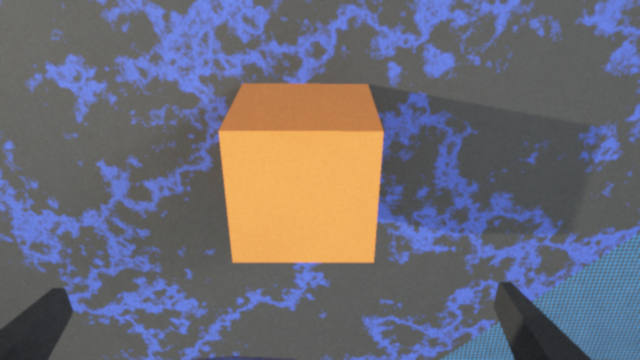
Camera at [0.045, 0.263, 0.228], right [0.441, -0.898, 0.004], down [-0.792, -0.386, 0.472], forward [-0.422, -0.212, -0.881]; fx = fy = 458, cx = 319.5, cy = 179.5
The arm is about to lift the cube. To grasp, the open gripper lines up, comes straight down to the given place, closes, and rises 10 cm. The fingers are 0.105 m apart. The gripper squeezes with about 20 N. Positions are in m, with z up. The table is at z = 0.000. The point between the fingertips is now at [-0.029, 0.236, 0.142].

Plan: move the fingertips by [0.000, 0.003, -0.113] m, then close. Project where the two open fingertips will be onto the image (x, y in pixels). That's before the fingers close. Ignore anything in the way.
[180, 125] and [407, 122]

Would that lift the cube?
Yes

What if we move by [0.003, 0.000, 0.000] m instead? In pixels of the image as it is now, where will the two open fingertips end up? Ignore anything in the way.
[72, 290] and [504, 284]

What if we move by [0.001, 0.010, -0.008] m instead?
[46, 261] and [457, 255]

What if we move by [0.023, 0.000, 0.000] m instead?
[90, 231] and [556, 224]

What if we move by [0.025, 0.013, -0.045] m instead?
[114, 125] and [460, 120]

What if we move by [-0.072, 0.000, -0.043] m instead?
[83, 347] and [349, 343]
